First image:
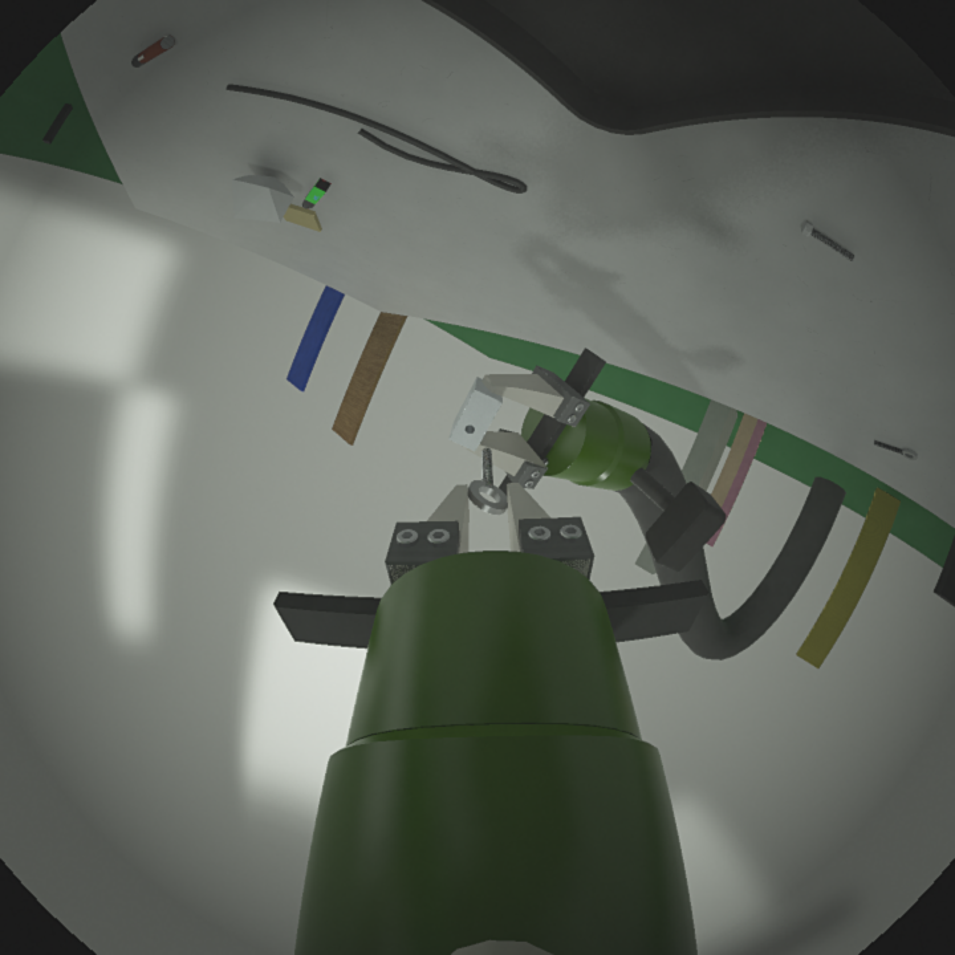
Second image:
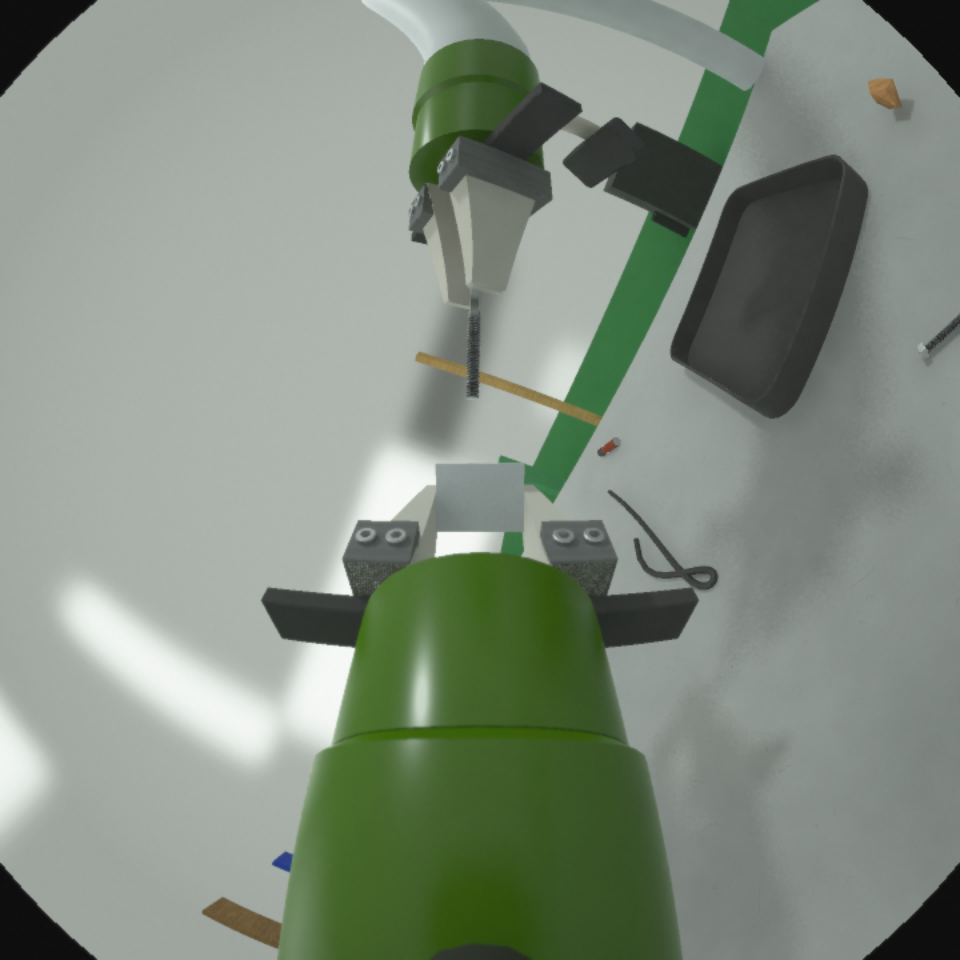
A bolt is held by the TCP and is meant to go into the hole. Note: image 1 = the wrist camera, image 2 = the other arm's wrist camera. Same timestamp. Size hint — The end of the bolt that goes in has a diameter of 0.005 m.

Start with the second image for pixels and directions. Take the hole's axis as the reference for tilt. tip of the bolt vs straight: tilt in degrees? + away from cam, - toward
+2°
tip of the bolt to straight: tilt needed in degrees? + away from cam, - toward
-2°
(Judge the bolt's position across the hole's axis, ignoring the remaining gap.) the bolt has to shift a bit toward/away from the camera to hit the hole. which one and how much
away, 9 mm
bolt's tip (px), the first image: [486, 451]
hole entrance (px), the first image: [469, 429]
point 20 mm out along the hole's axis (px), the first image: [467, 445]
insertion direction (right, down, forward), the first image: [0.04, -0.50, 0.86]
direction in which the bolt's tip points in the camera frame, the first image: [0.01, -0.50, 0.86]
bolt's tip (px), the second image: [472, 398]
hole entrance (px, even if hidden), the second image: [465, 463]
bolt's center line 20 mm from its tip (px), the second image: [473, 346]
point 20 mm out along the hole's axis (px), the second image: [466, 411]
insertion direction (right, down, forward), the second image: [0.00, 1.00, 0.02]
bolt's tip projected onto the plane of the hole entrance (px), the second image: [472, 462]
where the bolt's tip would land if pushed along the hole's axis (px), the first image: [487, 432]
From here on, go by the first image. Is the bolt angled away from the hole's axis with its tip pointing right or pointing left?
left
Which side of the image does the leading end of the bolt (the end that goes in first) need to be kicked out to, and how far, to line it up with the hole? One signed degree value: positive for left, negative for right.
-2°
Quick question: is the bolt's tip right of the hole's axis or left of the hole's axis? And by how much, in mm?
9 mm right
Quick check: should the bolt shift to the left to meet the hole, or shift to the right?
It should shift to the left.
